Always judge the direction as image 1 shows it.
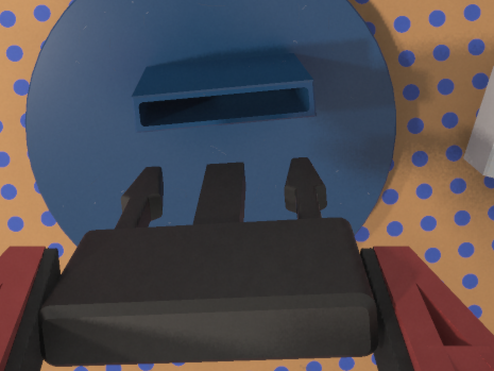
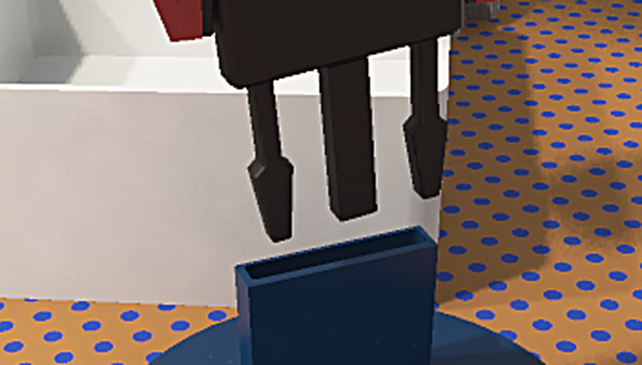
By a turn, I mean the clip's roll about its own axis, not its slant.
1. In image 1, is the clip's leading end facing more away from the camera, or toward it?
away
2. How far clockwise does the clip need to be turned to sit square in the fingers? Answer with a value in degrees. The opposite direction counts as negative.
+5
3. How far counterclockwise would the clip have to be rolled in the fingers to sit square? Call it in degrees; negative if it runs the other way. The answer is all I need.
-5
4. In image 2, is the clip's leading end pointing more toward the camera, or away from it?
away
